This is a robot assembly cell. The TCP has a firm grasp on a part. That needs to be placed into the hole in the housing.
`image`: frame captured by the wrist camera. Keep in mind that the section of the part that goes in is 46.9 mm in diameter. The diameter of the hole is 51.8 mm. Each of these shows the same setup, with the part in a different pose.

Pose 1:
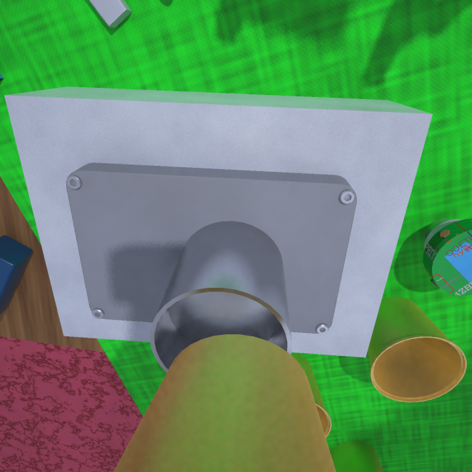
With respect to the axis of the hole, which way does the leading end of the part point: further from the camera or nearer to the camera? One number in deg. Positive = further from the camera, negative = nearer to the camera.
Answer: 2
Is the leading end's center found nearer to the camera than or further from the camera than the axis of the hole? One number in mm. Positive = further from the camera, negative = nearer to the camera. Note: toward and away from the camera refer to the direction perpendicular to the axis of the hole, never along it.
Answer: -3.1
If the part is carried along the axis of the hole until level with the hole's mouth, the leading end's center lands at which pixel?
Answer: (240, 342)

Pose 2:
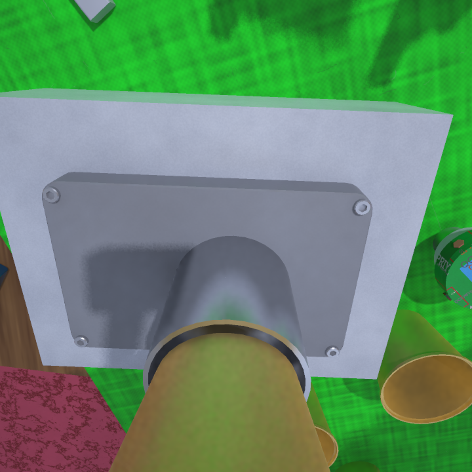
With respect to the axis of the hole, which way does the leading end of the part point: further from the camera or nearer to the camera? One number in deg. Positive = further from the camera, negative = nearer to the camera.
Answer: 0
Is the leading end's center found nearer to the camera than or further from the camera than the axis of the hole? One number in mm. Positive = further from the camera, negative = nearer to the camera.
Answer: 0.0
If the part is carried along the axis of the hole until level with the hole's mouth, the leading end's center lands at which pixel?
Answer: (226, 386)

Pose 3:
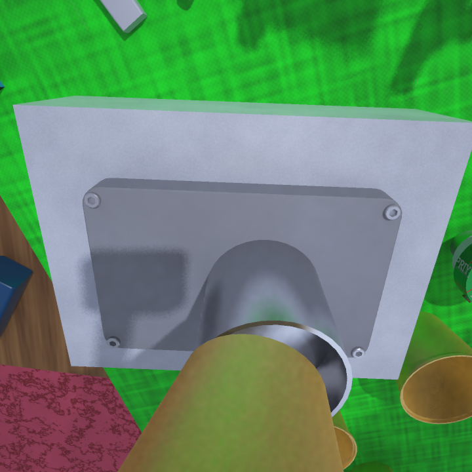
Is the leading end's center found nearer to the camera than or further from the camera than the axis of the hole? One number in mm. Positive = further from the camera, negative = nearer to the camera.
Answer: -3.7
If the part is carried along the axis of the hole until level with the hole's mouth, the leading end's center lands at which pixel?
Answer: (251, 377)

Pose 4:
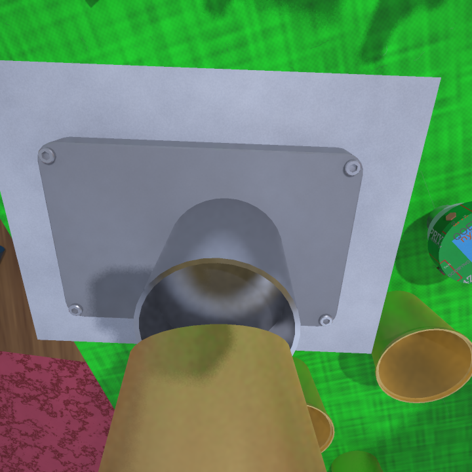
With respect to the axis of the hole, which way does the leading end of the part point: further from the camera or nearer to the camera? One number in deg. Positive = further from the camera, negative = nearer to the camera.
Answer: -26
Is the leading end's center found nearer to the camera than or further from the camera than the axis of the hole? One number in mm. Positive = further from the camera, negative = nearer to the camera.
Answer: -0.8
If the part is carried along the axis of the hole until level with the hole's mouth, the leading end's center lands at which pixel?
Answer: (214, 329)

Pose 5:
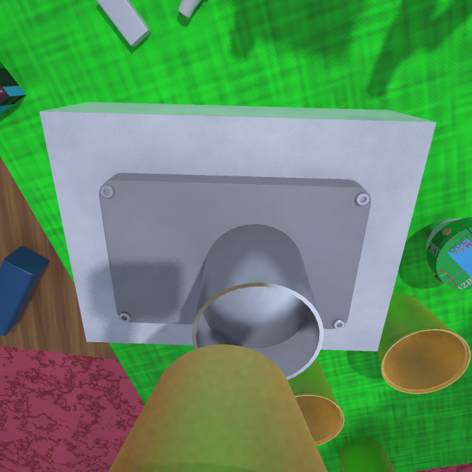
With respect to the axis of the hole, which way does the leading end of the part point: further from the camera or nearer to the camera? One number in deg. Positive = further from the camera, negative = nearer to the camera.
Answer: 11
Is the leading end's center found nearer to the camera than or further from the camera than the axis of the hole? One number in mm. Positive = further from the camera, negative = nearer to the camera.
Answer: -0.2
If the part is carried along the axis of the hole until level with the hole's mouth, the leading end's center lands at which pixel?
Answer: (227, 337)

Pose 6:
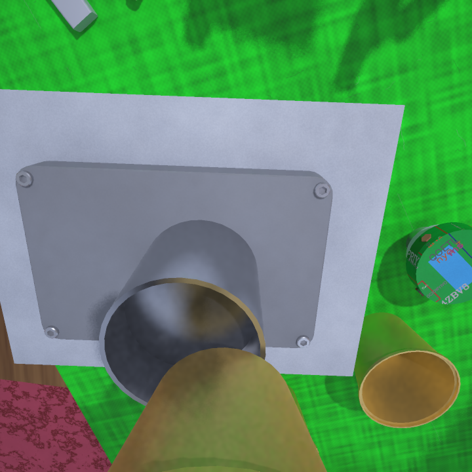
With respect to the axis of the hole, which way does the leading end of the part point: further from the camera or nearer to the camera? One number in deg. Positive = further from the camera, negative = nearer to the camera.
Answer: 8
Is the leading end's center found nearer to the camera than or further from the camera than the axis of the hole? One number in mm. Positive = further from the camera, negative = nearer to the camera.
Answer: 17.2
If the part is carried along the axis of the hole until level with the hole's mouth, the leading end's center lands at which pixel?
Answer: (223, 397)

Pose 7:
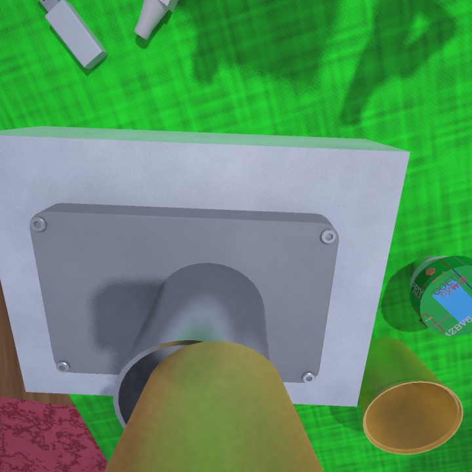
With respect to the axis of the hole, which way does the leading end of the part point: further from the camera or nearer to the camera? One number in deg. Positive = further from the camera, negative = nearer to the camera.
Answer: 4
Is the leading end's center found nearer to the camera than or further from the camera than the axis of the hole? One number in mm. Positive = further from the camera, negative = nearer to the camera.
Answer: -5.8
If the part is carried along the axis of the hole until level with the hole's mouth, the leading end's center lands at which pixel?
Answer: (215, 396)

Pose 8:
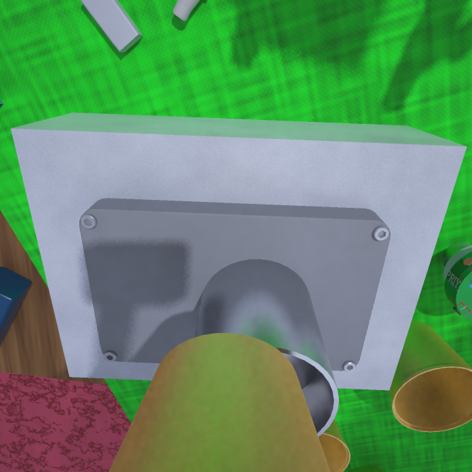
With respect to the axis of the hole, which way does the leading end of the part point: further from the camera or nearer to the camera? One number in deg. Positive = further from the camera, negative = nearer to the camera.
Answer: 0
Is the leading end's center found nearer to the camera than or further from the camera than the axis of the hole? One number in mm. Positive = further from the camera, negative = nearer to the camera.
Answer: -14.0
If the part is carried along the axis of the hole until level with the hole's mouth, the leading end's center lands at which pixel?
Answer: (227, 376)
